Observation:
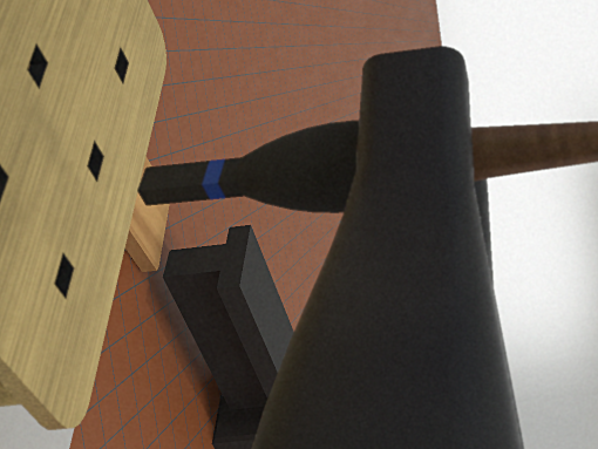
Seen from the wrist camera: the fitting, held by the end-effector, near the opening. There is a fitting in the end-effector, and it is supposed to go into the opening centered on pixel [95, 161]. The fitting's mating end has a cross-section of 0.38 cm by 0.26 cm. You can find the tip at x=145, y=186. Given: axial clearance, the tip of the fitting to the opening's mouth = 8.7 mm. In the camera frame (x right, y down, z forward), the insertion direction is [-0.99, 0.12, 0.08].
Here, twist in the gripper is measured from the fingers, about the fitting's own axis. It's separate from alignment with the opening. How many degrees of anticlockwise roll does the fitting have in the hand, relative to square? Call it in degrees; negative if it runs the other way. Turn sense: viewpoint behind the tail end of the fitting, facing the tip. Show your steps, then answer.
Across its tip, its midline runs from x=140, y=178 to x=149, y=194
Square in the fingers, that would run from x=141, y=178 to x=149, y=194
So it's rolled about 0°
Answer: 0
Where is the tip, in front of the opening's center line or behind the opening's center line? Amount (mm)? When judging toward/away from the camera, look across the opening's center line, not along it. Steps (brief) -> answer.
Tip at x=145, y=186, opening at x=95, y=161
Gap along the axis ≈ 8.7 mm
Pushed straight in, it lands at x=74, y=195
Its miss has a component of 25.4 px toward the viewer
Scale that way ≈ 3.65 px/mm
Offset = 25.4 / 3.65 = 7.0 mm
Answer: 7.0 mm in front
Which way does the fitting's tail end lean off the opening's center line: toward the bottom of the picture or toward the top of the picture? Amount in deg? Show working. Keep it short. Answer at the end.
Tip at x=145, y=186
50 mm back along its center line: x=570, y=143
If it were straight, that would be at x=570, y=135
The difference has a component of 7.8 px toward the bottom of the picture
At about 8.98 px/mm, that's 7.8 / 8.98 = 0.9 mm
Its tail end leans asin(0.9 / 50) = 1° that way, so its tip points toward the top of the picture
Answer: 1 degree down
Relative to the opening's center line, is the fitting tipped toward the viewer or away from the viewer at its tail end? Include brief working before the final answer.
If it were straight, the fitting would be seen about 68° from end-on
It's seen about 63° from end-on
Its tail end leans 68 - 63 = 5° toward the viewer, so its tip points away from the viewer
Answer: Toward
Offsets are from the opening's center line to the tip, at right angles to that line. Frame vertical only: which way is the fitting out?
Toward the bottom
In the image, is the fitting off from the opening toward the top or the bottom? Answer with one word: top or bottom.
bottom
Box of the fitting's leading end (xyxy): [136, 167, 154, 206]
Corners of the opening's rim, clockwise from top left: x=94, y=140, x=103, y=156, x=97, y=181, x=87, y=166
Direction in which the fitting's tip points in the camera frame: [-0.98, 0.10, 0.17]
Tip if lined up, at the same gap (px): x=163, y=152
